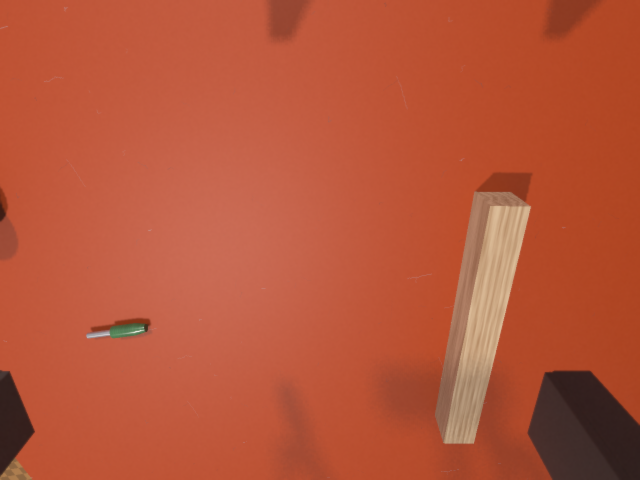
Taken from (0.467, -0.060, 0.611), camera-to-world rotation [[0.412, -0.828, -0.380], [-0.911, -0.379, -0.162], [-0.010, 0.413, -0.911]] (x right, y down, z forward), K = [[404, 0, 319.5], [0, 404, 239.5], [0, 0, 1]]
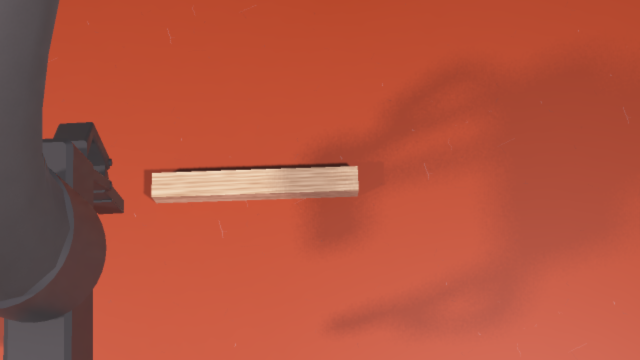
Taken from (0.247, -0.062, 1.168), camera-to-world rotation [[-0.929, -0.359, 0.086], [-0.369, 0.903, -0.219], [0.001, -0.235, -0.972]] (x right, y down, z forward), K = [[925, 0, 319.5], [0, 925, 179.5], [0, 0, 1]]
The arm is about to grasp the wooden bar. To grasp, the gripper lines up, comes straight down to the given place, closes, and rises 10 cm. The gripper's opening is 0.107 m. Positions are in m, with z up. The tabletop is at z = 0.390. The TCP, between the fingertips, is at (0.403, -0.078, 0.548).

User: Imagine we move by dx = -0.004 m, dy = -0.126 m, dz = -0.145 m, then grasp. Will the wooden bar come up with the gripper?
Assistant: Yes

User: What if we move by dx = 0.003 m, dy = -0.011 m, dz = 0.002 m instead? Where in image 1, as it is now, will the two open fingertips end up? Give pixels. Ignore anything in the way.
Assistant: (75, 415) and (590, 417)

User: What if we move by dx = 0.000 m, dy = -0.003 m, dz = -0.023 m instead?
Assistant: (96, 337) and (503, 337)

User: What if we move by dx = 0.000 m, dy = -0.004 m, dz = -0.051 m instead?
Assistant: (143, 285) and (471, 284)

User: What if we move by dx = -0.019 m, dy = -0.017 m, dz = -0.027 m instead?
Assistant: (137, 393) and (499, 393)
